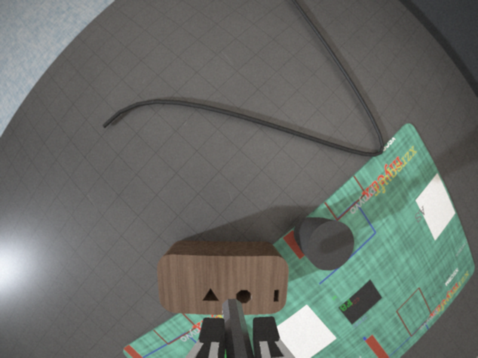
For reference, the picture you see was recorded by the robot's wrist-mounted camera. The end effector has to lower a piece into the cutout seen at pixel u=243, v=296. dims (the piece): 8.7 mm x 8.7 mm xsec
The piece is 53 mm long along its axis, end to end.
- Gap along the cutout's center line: 36.8 mm
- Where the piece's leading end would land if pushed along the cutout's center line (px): (230,278)
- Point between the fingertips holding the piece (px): (239,331)

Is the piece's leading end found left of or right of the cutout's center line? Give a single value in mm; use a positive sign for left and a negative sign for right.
6.9

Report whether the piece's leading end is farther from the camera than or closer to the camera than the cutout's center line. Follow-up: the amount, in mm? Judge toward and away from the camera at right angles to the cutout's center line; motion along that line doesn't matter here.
13.7 mm closer

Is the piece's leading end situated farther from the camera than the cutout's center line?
No
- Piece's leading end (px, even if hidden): (231,306)
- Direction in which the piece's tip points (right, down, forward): [-0.09, 0.01, 1.00]

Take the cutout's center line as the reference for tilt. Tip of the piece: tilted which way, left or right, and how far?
2° to the left

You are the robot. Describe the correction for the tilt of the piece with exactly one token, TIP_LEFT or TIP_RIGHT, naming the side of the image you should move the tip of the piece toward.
TIP_RIGHT
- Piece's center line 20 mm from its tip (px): (235,329)
